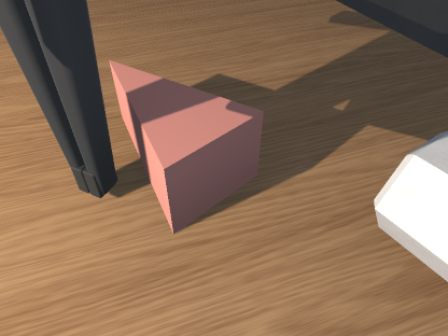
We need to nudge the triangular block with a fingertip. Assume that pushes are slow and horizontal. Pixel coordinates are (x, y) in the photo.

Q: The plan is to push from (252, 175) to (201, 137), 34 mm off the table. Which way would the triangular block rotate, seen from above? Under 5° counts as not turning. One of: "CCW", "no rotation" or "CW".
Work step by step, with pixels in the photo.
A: In the photo, it goes mostly left.
The center of mass is at (176, 139). Projected to the push's height, it's at (174, 118).
The push's line passes through the center of mass.
Pushing left, through the center of mass, slides it with almost no turn.
Answer: no rotation
